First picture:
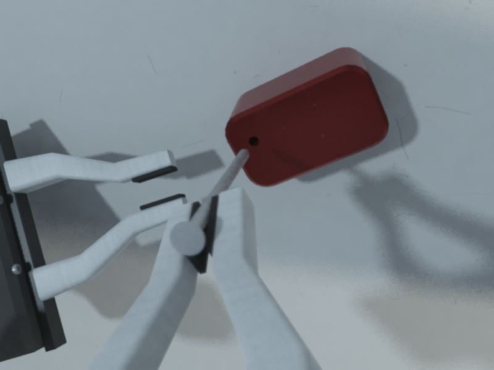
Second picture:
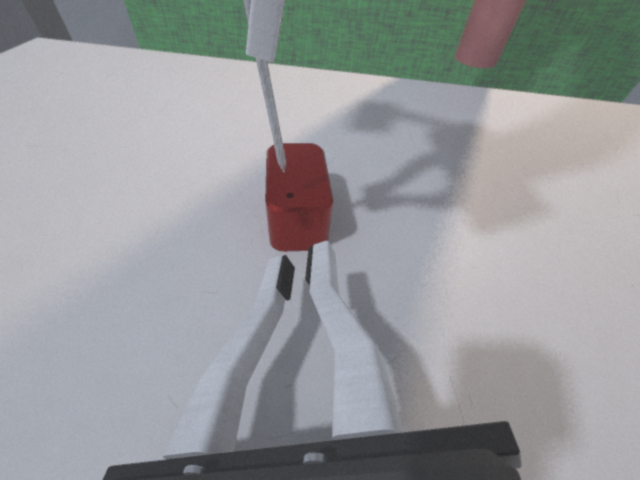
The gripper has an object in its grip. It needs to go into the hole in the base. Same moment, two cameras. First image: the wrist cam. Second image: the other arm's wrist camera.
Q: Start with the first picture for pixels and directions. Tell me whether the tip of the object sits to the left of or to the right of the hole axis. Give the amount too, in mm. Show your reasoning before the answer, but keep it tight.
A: Tip at (247, 149), hole at (253, 141)
Gap along the axis ≈ 15.3 mm
Pushed straight in, it lands at (251, 135)
Its miss has a component of 3.9 px left
Scale that way ≈ 2.3 px/mm
Offset = 3.9 / 2.3 = 1.7 mm
So: 1.7 mm left
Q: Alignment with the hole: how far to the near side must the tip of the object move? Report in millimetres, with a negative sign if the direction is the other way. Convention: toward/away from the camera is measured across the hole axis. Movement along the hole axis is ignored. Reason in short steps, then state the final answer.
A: The first picture: tip at (247, 149), hole at (253, 141)
The second picture: tip at (284, 172), hole at (290, 195)
Let g be the gap along the axis, d the offset away from the first picture's camera, and s the offset to the right in the first picture
s ≈ -1.7 mm
In the first picture it looks 4.0 mm out along the axis: 0.4 g + 0.92 d + 0.01 s = 4.0
In the second picture it looks 11.8 mm out along the axis: 0.76 g - 0.44 d + 0.48 s = 11.8
Solving: g = 15.3 mm, d = -2.3 mm
So: -2.3
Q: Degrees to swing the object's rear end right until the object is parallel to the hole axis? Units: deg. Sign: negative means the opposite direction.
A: +5
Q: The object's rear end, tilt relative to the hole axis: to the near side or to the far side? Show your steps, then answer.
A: If it were straight, the object would be seen about 25° from end-on
It's seen about 20° from end-on
Its rear end leans 25 - 20 = 5° to the near side, so its tip points to the far side
So: near side
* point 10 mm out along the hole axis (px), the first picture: (251, 150)
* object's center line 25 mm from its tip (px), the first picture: (233, 169)
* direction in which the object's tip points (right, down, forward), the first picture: [0.19, -0.35, 0.92]
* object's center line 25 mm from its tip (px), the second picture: (275, 127)
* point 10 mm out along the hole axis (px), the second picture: (289, 180)
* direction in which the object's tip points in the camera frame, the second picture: [0.06, 0.63, 0.77]
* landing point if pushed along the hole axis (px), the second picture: (285, 195)
